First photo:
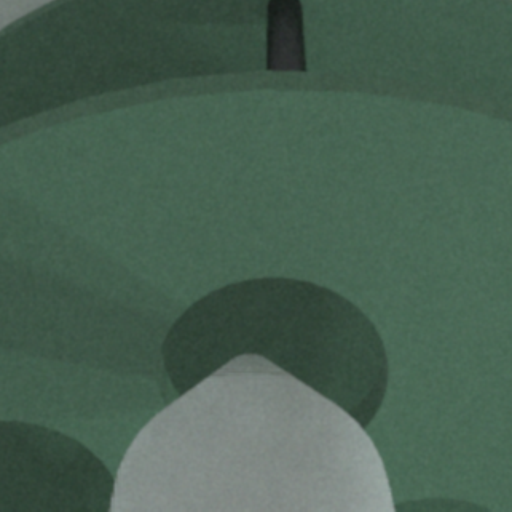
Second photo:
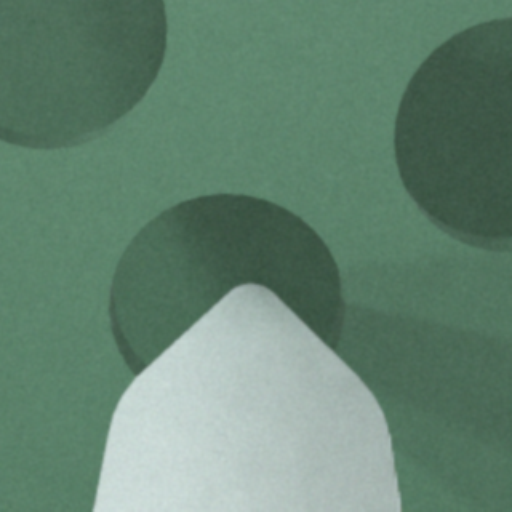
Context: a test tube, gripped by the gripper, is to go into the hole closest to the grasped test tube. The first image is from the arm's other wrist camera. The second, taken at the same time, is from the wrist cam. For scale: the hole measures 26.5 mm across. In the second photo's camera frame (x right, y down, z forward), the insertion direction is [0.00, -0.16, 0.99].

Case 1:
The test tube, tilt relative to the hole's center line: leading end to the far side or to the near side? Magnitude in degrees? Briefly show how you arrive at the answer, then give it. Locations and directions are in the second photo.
Leading end at (251, 309)
20 mm back along its center line: (249, 430)
If it were straight, that would be at (256, 395)
The difference has a component of 36.0 px to the far side
At about 9.96 px/mm, that's 36.0 / 9.96 = 3.6 mm
Its rear end leans asin(3.6 / 20) = 10° that way, so its leading end points to the near side
Final answer: Near side, 10°
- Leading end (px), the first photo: (249, 380)
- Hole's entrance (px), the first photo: (273, 375)
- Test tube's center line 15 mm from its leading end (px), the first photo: (250, 456)
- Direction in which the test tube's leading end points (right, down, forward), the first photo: [-0.03, -0.20, 0.98]
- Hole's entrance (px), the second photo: (226, 307)
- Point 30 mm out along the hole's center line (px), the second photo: (227, 449)
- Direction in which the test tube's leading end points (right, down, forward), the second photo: [0.03, -0.33, 0.94]
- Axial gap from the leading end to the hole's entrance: 0.7 mm
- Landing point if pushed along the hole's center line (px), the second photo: (251, 306)
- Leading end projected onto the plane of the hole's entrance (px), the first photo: (249, 375)
